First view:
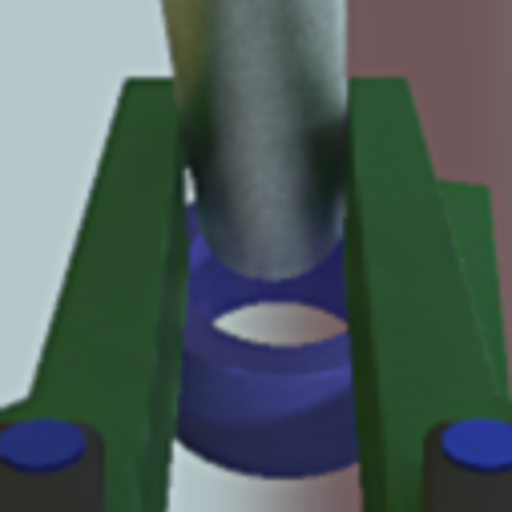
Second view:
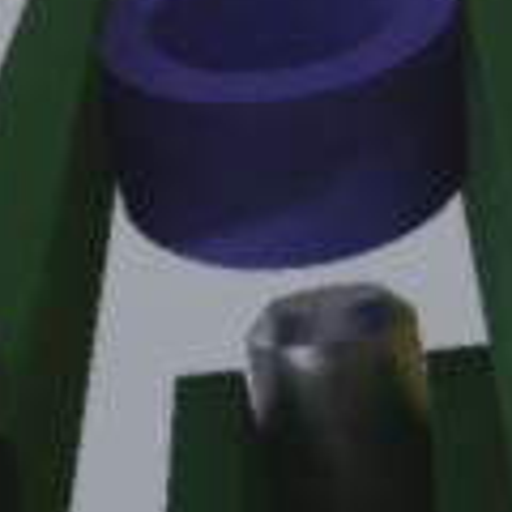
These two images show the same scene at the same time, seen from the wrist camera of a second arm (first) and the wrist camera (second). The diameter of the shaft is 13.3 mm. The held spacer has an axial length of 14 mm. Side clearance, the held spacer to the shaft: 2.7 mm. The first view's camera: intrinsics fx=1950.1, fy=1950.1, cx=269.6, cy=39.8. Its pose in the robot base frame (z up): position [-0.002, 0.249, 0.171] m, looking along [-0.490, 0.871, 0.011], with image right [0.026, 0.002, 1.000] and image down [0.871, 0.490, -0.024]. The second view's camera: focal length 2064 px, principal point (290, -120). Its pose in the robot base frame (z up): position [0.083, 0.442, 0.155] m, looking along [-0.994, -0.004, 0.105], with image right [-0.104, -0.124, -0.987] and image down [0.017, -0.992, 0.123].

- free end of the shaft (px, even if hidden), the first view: (272, 219)
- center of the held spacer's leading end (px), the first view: (283, 271)
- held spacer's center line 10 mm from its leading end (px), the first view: (281, 345)
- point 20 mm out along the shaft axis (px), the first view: (280, 302)
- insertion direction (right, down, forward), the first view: [-0.04, -0.49, -0.87]
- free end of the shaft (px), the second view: (326, 298)
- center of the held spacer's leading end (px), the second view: (295, 171)
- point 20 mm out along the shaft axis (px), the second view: (284, 40)
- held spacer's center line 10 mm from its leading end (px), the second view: (279, 55)
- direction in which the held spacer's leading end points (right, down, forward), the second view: [0.13, 0.91, 0.39]
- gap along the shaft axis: 10.1 mm
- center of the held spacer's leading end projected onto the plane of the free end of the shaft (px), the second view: (317, 301)
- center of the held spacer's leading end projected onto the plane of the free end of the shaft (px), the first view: (280, 227)
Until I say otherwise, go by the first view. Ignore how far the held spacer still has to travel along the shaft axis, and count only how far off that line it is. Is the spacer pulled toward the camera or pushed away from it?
pulled
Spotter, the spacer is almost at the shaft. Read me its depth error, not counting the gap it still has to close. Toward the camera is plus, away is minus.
+0.8 mm
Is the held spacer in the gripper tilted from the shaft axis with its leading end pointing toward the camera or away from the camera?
away
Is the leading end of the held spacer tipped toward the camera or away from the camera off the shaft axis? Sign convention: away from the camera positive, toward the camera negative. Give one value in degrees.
22.6
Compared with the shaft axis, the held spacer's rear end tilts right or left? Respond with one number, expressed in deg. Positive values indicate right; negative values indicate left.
-4.7
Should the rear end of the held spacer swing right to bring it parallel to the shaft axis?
yes
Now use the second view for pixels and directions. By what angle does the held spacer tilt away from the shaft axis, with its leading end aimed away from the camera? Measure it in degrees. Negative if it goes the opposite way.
23.0
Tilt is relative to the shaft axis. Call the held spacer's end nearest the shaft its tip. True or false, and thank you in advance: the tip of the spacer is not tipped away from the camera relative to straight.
False
